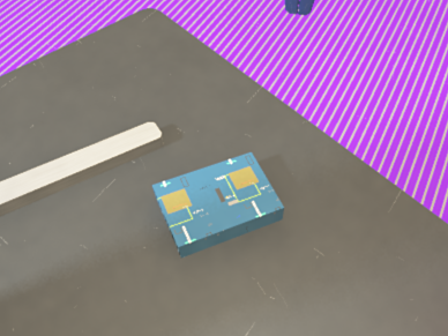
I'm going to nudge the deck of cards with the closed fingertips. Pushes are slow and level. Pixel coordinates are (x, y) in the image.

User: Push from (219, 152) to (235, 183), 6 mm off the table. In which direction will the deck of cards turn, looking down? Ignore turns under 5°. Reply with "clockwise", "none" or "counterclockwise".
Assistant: clockwise
